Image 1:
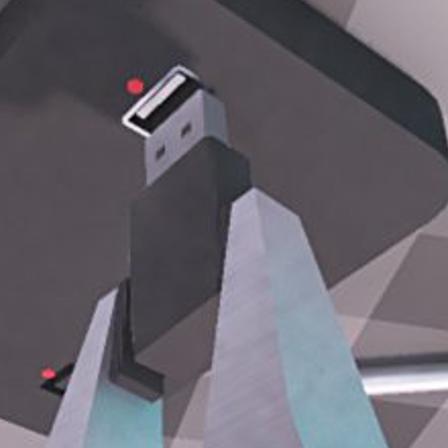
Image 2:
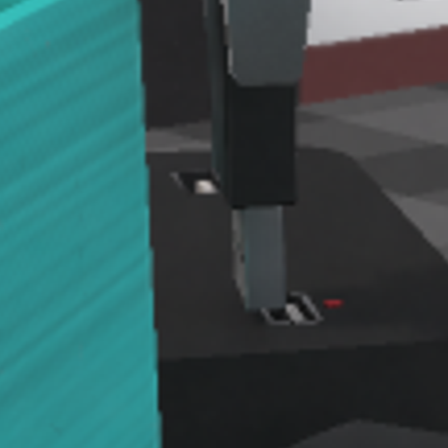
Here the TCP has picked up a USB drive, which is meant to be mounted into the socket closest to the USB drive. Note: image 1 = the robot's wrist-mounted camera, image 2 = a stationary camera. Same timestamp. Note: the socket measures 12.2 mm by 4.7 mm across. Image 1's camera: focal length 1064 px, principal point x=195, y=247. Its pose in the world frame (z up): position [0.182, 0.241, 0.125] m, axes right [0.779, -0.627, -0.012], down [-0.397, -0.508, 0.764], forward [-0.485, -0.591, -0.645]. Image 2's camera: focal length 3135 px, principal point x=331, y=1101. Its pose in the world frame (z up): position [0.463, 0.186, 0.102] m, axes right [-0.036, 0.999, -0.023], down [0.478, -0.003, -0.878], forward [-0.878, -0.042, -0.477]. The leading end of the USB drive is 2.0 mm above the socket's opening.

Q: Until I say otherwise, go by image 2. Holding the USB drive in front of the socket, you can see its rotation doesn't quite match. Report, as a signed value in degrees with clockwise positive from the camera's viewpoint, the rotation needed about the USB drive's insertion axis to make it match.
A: -3 degrees
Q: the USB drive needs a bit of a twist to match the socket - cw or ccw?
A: ccw
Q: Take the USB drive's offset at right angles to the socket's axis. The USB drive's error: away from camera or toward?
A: Toward the camera.
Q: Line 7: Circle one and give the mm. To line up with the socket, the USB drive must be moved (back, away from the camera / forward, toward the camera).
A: Back, away from the camera, 0.9 mm
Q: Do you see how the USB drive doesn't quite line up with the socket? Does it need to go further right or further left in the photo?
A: It needs to go further right.
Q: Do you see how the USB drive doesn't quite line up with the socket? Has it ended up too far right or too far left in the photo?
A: It's ended up too far left.
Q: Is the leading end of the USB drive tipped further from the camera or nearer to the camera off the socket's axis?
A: further
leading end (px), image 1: x=184, y=121
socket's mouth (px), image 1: x=165, y=103
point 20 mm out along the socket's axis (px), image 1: x=160, y=209
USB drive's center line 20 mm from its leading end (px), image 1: x=191, y=224
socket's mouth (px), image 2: x=287, y=308
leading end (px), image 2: x=260, y=293
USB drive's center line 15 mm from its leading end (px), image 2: x=254, y=159
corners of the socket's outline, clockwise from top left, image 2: x=257, y=296, x=298, y=294, x=317, y=320, x=275, y=323
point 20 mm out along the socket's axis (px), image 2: x=281, y=125
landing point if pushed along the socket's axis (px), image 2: x=261, y=311
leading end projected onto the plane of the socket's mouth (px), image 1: x=184, y=111
